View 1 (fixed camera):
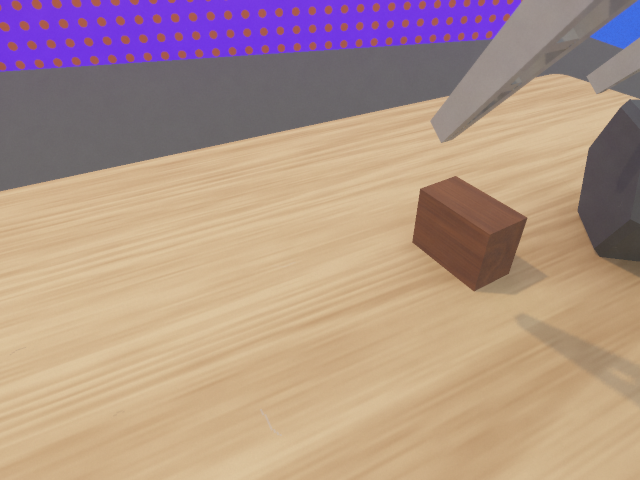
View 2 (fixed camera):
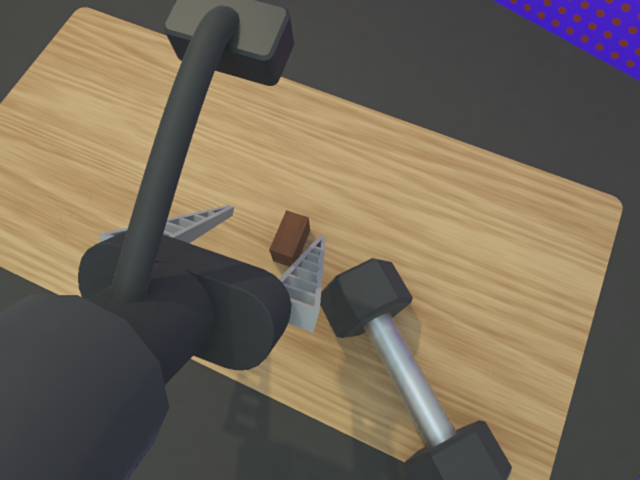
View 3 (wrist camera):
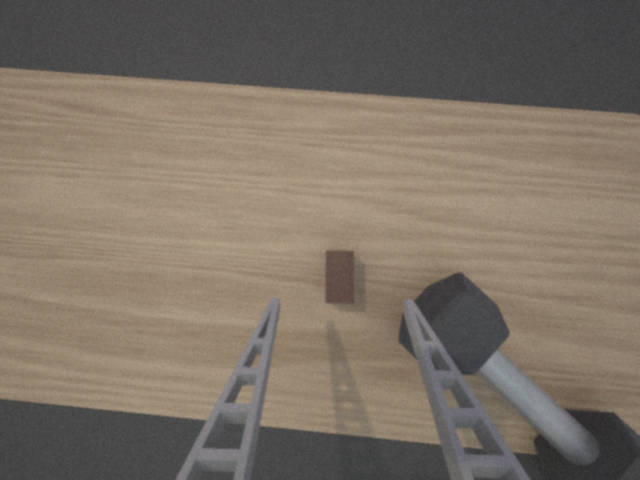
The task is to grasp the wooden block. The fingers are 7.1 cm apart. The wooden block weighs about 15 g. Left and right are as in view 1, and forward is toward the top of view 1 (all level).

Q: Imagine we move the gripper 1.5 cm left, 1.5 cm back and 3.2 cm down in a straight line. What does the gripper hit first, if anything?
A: Nothing
